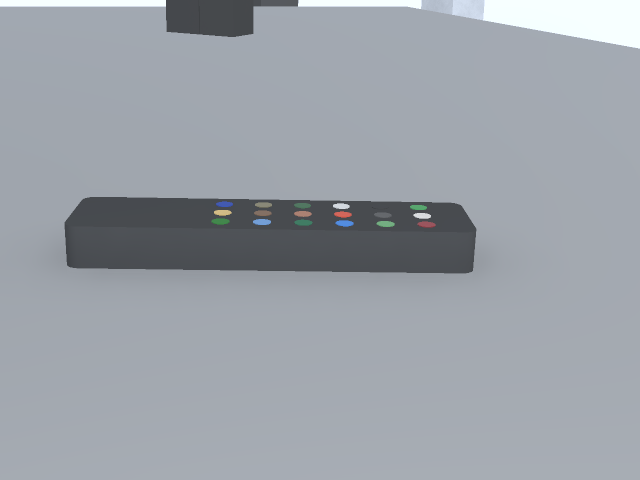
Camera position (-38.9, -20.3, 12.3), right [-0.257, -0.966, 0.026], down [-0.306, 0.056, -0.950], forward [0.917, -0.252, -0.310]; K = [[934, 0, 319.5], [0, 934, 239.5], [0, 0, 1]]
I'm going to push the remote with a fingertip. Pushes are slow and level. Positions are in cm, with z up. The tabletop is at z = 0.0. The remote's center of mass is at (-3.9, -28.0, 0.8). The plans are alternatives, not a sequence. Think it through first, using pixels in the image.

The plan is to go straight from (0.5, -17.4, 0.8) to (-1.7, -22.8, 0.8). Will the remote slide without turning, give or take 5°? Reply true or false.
Center of mass: (272, 233)
Path: (0, 216) to (136, 224)
Looking along the push, its line passes 0.1 cm left of the center of mass.
That leaves almost no lever to turn it.
Answer: true

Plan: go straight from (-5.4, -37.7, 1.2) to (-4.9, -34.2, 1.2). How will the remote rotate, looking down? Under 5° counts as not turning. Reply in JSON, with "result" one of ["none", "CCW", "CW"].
Center of mass: (272, 233)
Path: (510, 222) to (427, 223)
The line of the push goes through the center of mass.
That leaves almost no lever to turn it.
Answer: {"result": "none"}
